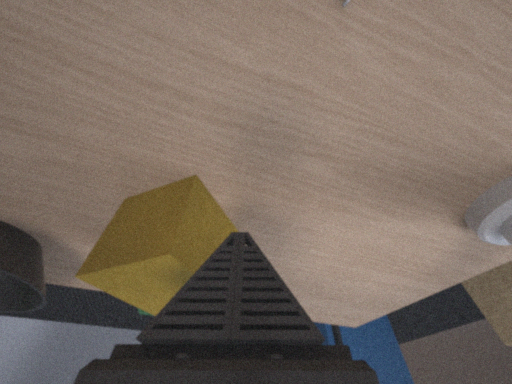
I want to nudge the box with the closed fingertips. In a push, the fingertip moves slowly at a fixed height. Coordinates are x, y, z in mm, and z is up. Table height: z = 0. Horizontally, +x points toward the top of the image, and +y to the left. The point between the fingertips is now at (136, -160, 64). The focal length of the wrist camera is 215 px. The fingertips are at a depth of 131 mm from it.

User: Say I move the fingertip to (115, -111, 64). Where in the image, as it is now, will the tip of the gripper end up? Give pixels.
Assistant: (168, 254)

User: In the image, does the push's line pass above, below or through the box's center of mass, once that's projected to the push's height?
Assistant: Above it

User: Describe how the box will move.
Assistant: It slides, and turns counterclockwise by about 20° (seen from above).

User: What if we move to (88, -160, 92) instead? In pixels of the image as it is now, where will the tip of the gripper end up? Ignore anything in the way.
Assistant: (241, 313)

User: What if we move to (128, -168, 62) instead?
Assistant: (253, 241)

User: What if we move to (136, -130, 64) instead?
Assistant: (190, 235)
